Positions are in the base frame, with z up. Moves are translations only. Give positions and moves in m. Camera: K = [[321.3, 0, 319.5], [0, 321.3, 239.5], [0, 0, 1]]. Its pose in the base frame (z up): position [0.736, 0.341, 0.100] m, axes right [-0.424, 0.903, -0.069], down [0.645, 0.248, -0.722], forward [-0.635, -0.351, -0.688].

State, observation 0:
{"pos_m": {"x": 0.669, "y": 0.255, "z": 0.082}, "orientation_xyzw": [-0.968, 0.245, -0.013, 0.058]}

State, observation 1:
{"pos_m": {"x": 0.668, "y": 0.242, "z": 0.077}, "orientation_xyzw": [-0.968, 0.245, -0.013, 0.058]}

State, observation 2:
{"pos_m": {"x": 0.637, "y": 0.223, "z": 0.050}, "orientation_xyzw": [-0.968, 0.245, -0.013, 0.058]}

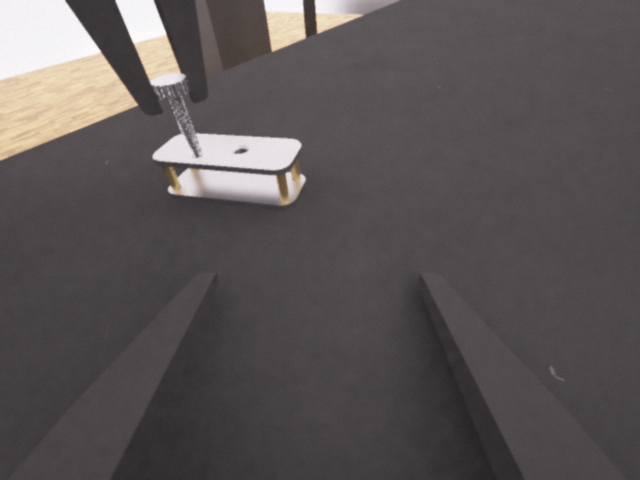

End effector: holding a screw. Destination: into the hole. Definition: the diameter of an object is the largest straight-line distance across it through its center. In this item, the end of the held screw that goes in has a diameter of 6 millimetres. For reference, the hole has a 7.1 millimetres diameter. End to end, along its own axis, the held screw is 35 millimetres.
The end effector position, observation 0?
{"x": 0.669, "y": 0.255, "z": 0.082}
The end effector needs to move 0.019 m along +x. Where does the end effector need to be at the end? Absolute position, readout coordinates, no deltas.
{"x": 0.656, "y": 0.223, "z": 0.050}
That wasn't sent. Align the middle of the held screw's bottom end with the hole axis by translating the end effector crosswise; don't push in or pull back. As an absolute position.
{"x": 0.621, "y": 0.236, "z": 0.050}
